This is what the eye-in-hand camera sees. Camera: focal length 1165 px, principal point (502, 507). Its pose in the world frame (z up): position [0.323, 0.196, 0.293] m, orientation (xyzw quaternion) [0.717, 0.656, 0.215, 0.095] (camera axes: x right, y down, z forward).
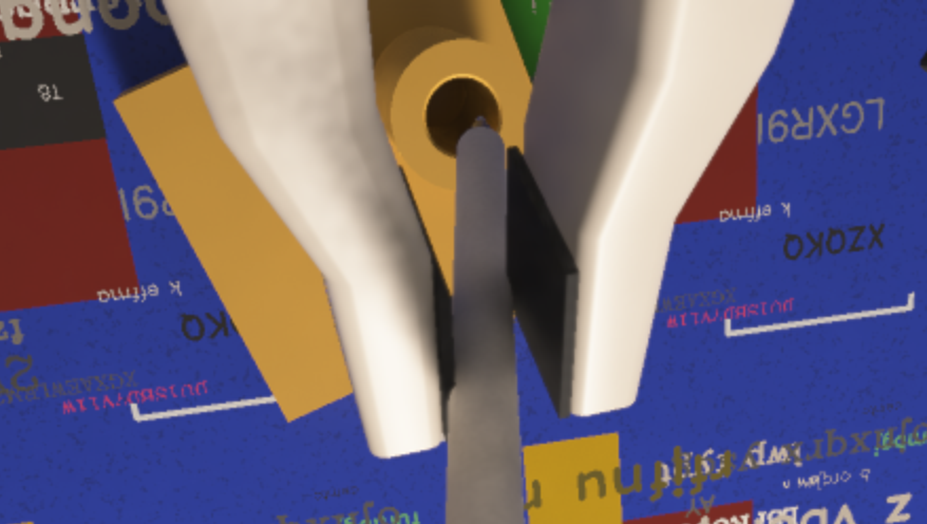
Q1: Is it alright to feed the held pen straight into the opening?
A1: No. Tilt the held pen's rear end 9° right and 14° up in the image, pivoting on its leading end. Shift the held pen 3 mm down in the image. Then slide it straight in.

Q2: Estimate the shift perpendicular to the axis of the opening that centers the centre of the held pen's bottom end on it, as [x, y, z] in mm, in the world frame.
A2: [2.9, 0.8, 0.0]

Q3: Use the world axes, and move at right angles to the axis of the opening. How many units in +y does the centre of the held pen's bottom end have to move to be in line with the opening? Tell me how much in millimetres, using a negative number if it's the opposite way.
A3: 1

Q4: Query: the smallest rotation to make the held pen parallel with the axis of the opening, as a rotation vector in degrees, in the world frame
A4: [-10, -14, 0]

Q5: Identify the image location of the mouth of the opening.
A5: (463, 117)

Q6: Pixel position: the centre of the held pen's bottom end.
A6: (480, 117)

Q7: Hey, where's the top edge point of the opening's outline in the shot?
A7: (462, 77)

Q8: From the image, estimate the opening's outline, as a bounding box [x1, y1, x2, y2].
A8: [425, 77, 499, 155]

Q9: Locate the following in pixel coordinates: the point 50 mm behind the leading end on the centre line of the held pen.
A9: (482, 256)

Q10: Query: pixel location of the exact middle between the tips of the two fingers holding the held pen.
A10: (483, 364)

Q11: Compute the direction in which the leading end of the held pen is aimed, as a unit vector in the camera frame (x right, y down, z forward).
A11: [-0.02, -0.63, 0.78]

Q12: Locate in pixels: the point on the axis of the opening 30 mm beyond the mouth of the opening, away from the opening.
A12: (490, 139)

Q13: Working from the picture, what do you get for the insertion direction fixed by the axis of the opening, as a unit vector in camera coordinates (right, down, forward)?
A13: [-0.18, -0.42, 0.89]

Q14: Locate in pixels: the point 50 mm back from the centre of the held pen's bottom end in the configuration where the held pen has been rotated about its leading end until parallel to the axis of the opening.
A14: (544, 164)

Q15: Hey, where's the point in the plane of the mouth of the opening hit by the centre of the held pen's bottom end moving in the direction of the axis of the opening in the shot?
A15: (457, 101)
